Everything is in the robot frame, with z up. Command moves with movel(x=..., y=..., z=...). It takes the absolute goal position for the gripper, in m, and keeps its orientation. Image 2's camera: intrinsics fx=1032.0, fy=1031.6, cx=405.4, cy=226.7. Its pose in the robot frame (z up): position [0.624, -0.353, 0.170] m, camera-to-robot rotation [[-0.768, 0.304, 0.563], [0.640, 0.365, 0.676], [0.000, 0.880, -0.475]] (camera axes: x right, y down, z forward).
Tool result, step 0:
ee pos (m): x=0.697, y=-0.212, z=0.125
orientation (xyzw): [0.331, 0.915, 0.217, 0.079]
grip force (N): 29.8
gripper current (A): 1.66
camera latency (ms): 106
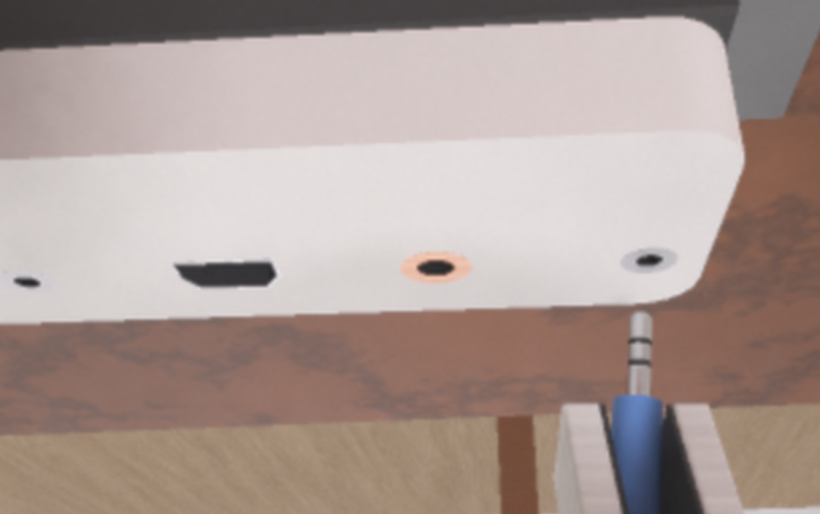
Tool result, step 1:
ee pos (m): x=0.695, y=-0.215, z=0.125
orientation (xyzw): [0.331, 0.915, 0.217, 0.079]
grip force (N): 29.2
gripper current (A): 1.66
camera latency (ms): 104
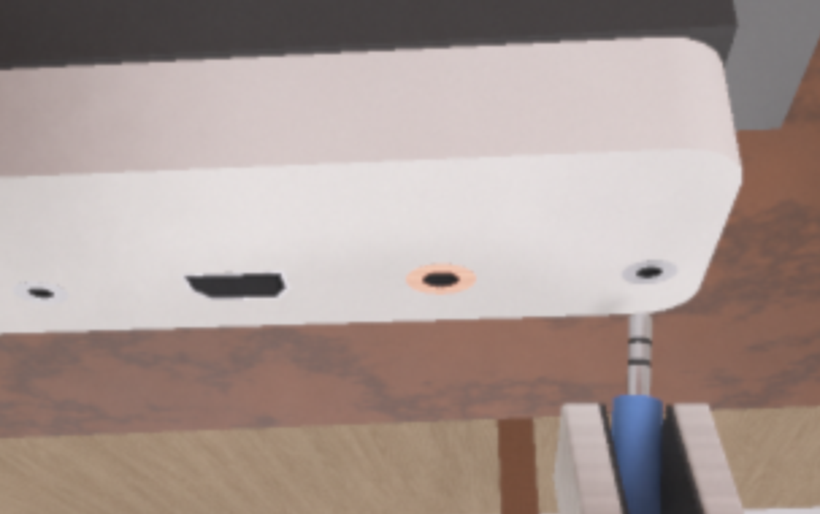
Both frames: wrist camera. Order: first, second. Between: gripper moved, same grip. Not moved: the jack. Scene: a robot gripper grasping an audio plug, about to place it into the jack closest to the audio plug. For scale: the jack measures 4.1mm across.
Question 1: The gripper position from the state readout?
x=0.695, y=-0.215, z=0.125
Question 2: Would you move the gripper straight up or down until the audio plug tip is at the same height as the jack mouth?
movel(x=0.695, y=-0.215, z=0.121)
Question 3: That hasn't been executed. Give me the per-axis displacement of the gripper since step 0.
x=-0.002, y=-0.003, z=0.000
